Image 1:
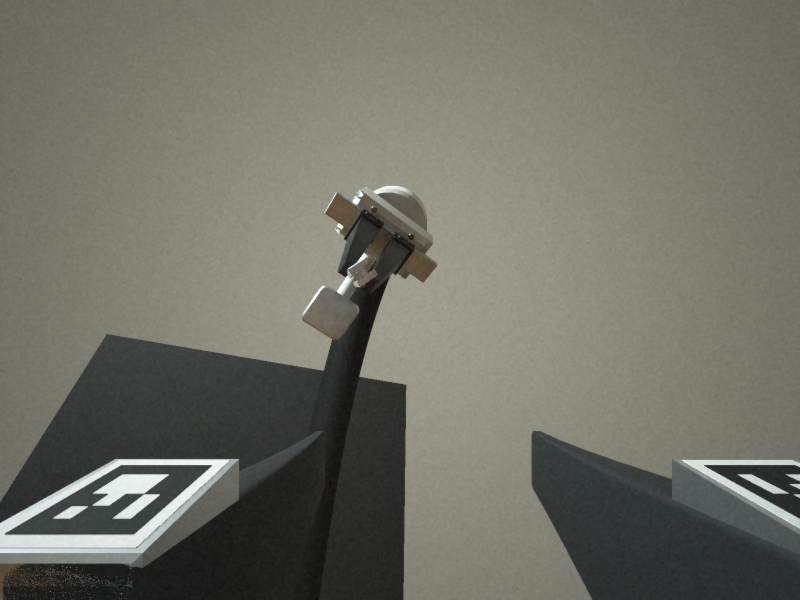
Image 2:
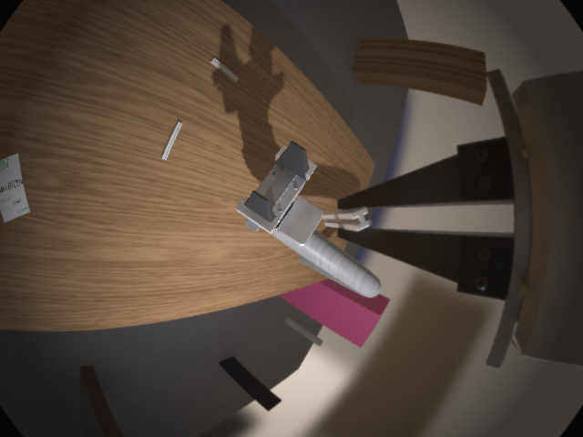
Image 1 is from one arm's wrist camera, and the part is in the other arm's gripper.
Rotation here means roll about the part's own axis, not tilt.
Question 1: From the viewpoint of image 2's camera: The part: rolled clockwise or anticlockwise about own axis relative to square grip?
Anticlockwise

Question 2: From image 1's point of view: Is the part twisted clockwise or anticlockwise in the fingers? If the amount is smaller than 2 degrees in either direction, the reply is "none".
Clockwise

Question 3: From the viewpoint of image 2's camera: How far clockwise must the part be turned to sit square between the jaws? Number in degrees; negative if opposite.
+21.2

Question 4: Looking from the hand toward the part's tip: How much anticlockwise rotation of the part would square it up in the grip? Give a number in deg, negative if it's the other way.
-21.2
